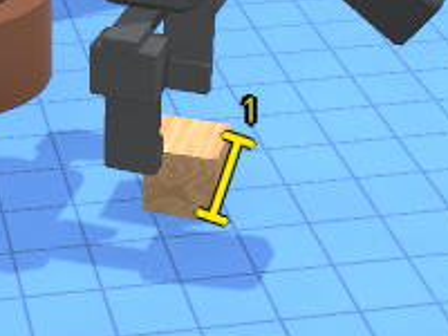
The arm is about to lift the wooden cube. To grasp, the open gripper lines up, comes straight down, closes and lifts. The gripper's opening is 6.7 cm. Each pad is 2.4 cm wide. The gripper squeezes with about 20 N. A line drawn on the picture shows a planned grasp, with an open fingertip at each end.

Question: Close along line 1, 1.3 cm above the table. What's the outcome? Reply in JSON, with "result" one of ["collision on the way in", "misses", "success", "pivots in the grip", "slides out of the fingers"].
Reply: {"result": "success"}
